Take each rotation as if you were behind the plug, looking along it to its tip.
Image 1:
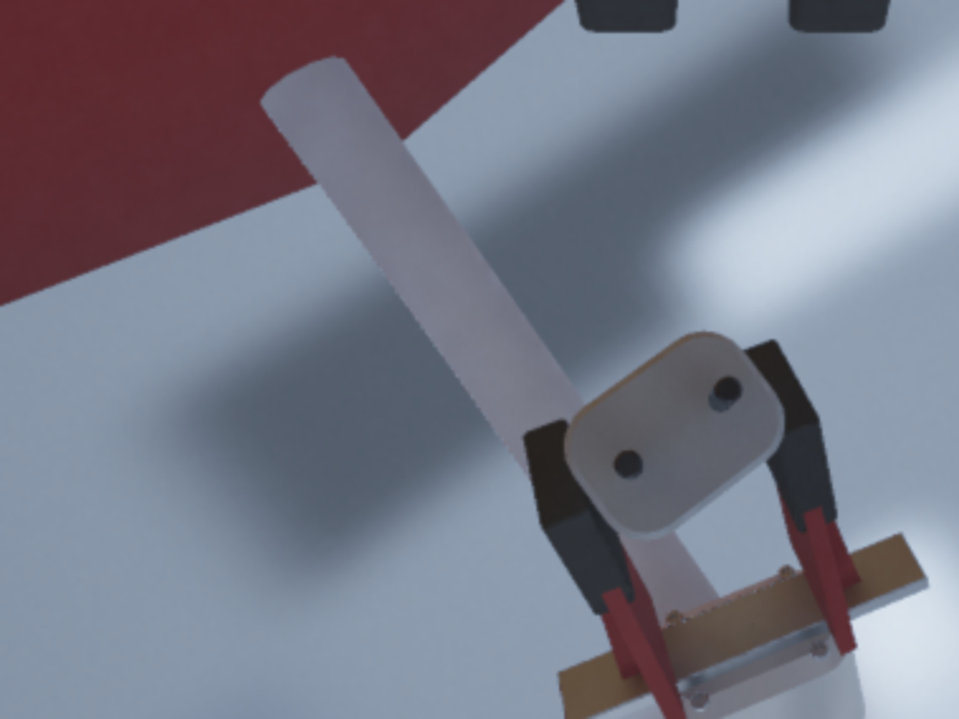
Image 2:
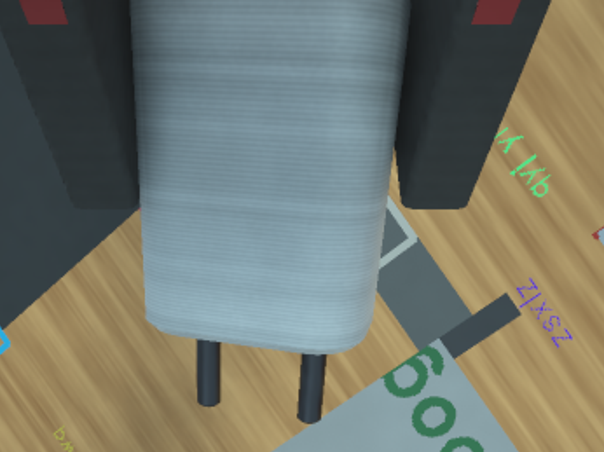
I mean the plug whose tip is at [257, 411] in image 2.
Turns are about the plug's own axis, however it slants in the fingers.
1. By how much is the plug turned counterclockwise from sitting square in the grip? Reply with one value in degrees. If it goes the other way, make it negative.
-15.7
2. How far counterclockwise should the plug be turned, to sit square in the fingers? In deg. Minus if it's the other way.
+15.7
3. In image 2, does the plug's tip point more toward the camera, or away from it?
away
